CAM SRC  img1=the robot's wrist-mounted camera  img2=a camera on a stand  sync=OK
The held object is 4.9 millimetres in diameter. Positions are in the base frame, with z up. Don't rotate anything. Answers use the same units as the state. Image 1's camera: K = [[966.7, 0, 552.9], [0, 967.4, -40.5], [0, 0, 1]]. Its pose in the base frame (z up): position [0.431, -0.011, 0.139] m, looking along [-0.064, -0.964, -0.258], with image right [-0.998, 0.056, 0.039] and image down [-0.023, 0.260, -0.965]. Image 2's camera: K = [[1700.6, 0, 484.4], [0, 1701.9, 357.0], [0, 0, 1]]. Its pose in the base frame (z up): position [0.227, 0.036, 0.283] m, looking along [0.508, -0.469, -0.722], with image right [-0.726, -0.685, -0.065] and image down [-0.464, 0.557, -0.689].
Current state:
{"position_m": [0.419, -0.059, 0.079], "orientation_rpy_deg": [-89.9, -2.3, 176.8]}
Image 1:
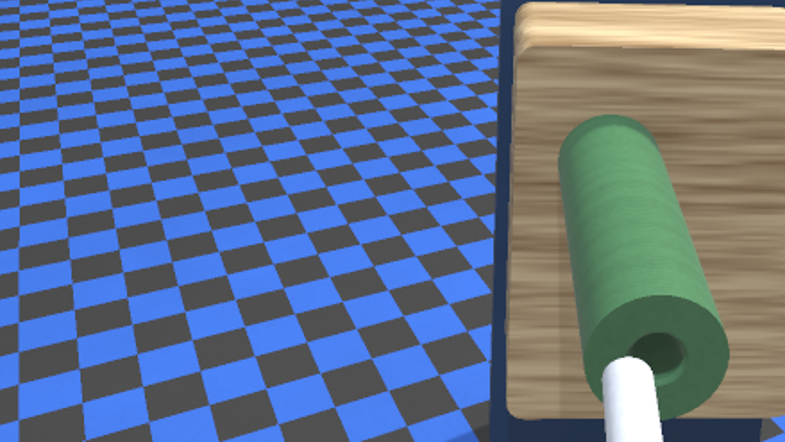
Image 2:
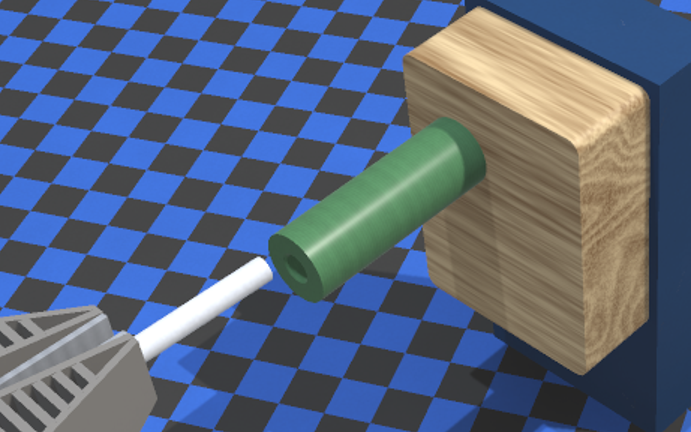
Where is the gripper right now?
[0.419, -0.059, 0.079]
